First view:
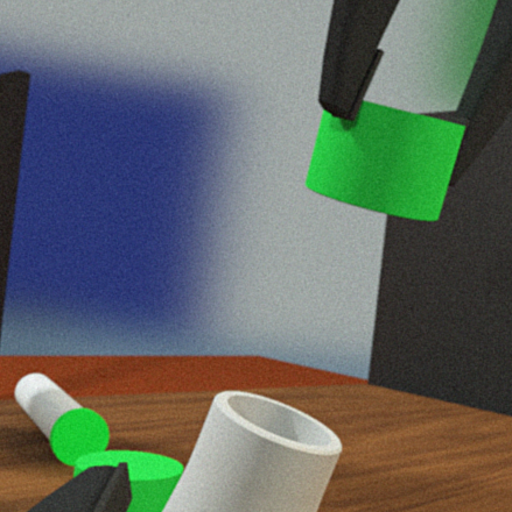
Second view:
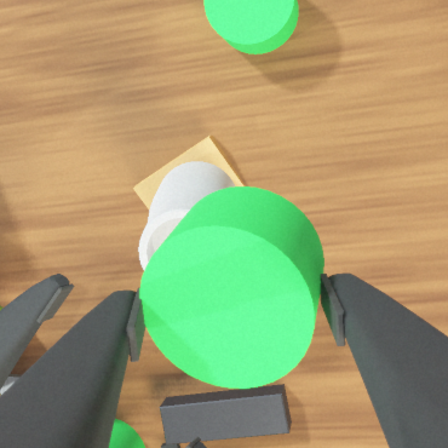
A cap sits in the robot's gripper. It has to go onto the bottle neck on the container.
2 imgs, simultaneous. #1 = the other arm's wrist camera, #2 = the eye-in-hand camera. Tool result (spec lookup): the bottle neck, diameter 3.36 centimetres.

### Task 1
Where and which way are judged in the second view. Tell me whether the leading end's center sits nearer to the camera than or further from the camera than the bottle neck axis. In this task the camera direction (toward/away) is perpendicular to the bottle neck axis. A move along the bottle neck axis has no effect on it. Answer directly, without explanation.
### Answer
Nearer

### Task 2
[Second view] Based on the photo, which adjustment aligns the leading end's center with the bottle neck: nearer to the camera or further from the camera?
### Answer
Further

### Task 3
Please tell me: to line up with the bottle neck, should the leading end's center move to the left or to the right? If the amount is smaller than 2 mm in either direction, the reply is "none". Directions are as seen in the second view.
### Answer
Left

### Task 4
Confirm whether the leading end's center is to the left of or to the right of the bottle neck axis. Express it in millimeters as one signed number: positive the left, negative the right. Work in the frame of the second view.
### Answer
-19.3

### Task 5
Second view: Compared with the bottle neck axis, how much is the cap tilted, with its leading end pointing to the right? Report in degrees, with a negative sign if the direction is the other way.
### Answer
10.9

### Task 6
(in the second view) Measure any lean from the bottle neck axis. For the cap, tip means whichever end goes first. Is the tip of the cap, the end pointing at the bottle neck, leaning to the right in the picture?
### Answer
Yes

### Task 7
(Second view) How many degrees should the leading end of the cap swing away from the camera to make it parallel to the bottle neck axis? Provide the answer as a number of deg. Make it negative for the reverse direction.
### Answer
4.2
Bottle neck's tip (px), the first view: (279,419)
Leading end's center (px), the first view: (370,201)
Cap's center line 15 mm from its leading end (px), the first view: (385,149)
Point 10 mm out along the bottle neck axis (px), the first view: (294,382)
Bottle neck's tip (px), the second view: (183,253)
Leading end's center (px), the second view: (248,257)
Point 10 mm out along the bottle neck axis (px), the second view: (181,264)
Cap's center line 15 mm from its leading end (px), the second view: (235,284)
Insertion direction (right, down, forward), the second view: [0.06, -0.22, 0.97]
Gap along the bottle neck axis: 59.4 mm
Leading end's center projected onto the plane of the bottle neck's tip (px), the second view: (247,190)
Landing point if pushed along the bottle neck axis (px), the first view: (293,392)

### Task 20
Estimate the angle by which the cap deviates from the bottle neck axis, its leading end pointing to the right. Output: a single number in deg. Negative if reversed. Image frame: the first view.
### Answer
6.8

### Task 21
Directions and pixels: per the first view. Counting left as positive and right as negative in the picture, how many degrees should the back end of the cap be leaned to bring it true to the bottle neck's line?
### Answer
-6.8°
